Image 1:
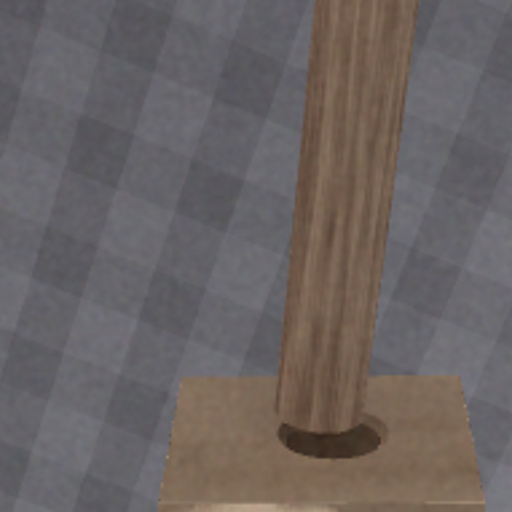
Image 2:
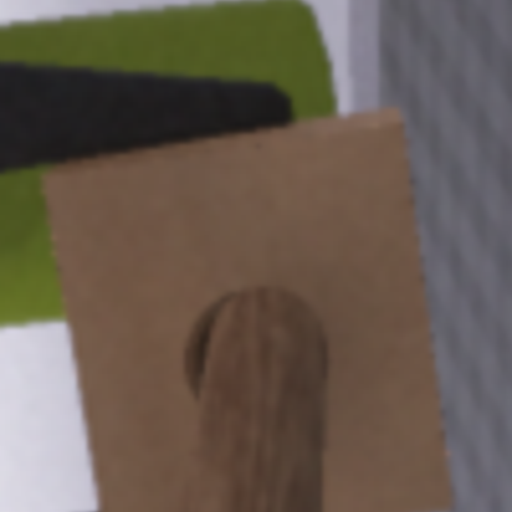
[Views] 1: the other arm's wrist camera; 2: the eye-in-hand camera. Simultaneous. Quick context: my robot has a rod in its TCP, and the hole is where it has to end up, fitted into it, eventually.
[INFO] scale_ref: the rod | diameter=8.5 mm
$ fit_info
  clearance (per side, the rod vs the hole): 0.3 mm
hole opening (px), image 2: (256, 361)
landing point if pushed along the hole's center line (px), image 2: (267, 338)
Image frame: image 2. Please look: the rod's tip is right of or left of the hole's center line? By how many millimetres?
1 mm right
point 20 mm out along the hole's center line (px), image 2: (248, 406)
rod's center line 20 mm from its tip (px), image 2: (260, 414)
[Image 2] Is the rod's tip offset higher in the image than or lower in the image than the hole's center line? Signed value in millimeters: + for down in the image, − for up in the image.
-2
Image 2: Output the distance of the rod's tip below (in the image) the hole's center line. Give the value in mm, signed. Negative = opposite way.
-2
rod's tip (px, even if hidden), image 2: (267, 339)
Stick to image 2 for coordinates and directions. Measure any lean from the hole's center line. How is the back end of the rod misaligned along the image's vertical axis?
Tilted down
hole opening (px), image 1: (333, 432)
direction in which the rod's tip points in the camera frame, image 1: [-0.10, 0.83, 0.55]
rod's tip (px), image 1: (317, 423)
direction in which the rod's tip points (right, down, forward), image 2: [0.04, -0.38, 0.93]
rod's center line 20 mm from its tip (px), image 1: (340, 222)
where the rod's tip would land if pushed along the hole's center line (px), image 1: (317, 428)
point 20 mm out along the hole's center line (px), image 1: (333, 229)
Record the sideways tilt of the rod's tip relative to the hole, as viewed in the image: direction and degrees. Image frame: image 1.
Left, 6°
